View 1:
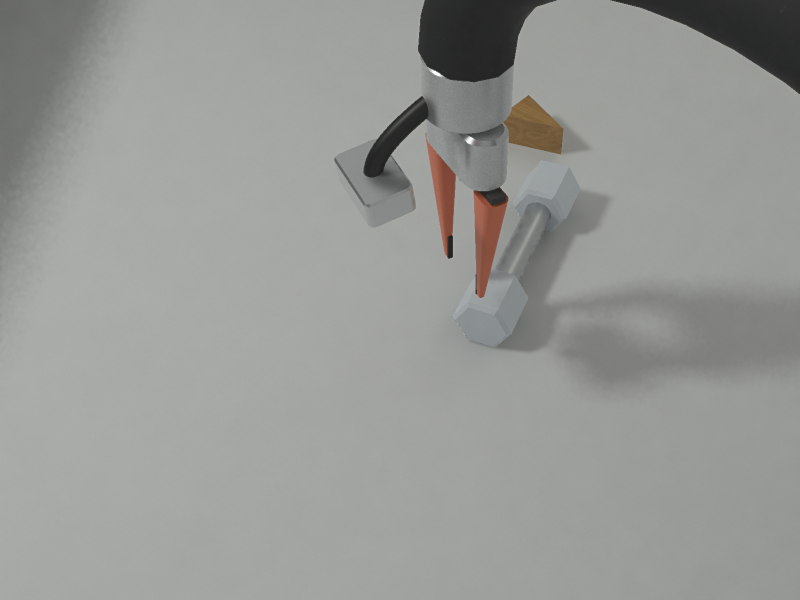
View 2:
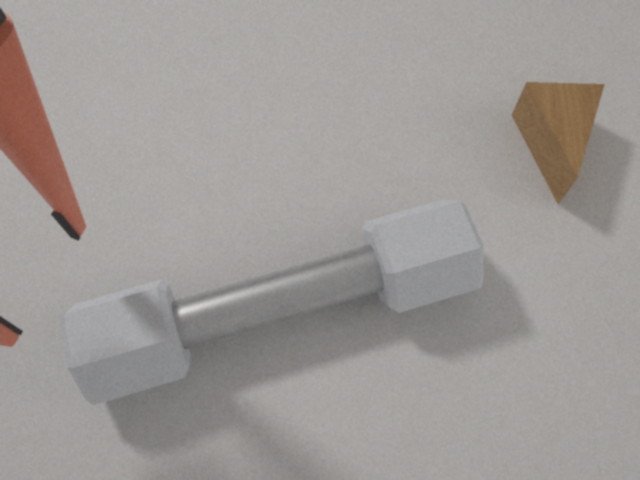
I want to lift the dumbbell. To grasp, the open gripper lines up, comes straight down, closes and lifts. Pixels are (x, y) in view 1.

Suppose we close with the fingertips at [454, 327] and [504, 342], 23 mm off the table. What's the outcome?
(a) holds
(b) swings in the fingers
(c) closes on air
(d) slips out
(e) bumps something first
c
